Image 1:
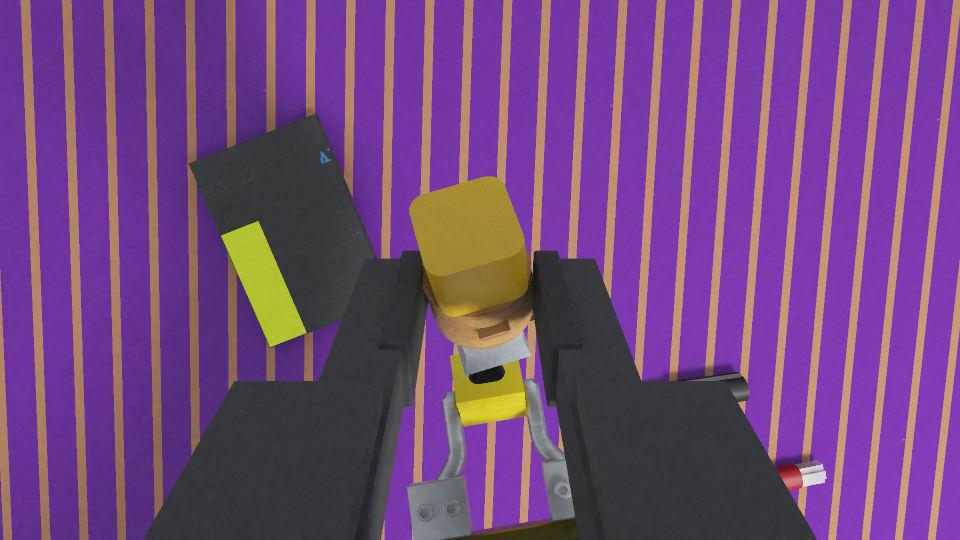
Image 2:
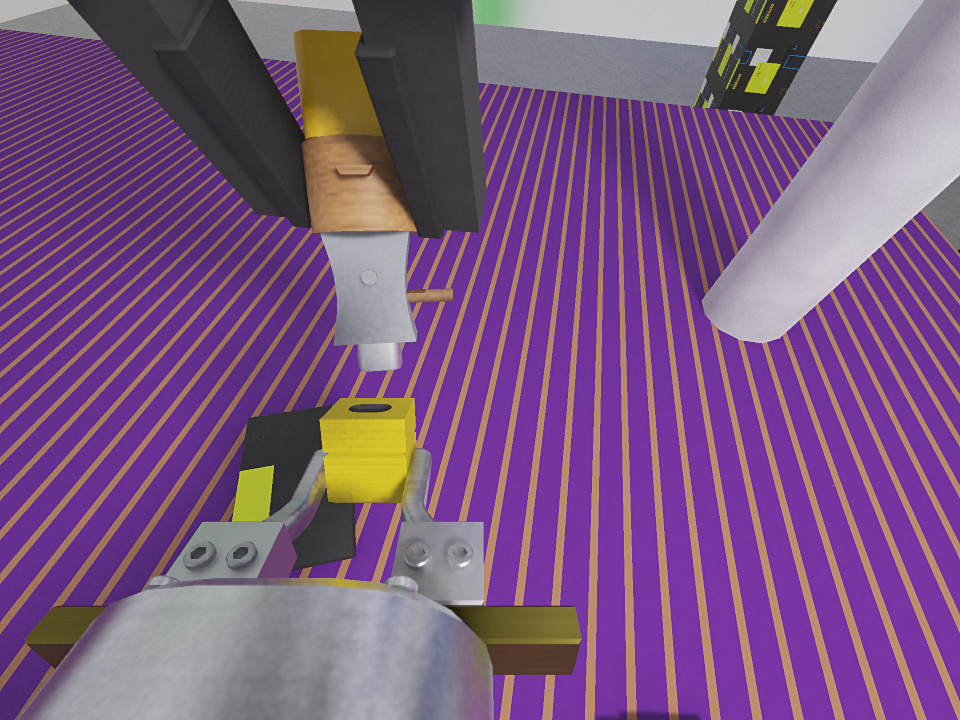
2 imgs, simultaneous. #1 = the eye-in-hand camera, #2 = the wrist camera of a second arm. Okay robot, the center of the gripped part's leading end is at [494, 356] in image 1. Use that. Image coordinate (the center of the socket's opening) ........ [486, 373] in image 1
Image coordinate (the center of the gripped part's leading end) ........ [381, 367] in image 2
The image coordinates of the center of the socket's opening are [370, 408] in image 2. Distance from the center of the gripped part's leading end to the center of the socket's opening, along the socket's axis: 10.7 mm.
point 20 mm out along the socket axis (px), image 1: [480, 345]
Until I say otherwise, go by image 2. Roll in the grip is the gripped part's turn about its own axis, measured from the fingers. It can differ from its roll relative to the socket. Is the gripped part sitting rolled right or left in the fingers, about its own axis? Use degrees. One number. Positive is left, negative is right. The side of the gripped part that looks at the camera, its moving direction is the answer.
-15.6
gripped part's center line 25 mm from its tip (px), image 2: [371, 267]
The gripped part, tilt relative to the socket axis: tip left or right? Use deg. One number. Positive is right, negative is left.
1.5
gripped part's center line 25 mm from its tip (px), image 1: [486, 318]
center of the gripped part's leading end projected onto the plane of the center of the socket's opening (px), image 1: [497, 370]
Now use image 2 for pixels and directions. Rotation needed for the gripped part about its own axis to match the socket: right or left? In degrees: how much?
left, 7.4 degrees
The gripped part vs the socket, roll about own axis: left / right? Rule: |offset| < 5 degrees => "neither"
right
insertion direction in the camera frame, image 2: [0.00, 0.97, 0.25]
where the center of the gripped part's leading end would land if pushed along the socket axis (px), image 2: [383, 407]
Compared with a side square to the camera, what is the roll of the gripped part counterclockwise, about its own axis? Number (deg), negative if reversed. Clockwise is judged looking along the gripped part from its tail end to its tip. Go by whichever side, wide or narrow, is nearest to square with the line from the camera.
-7.3
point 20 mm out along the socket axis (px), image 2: [365, 332]
